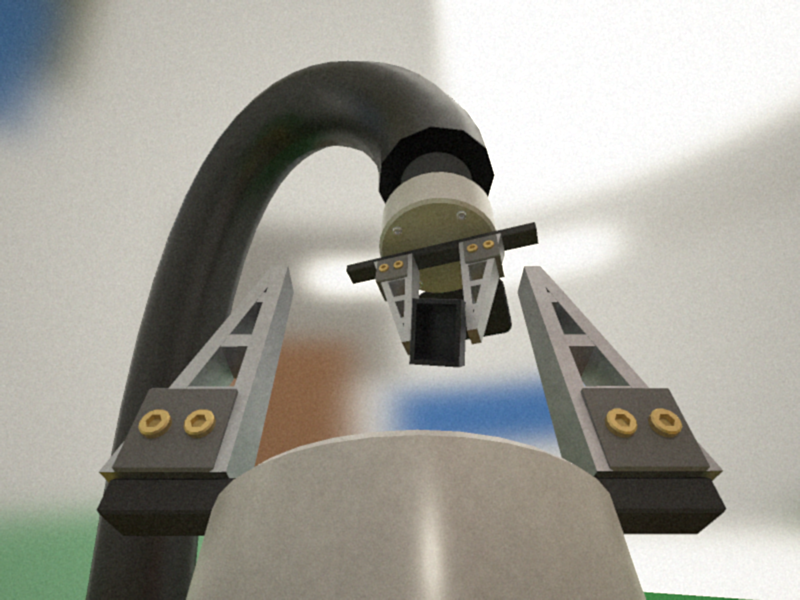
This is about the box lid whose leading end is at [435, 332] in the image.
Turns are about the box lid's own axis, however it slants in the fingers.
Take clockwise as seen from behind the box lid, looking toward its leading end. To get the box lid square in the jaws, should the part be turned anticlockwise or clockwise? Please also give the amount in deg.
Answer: clockwise, 13 degrees

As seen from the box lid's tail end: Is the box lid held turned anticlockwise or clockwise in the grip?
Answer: anticlockwise

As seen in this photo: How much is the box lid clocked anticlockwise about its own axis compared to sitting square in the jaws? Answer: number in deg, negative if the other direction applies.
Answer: -13
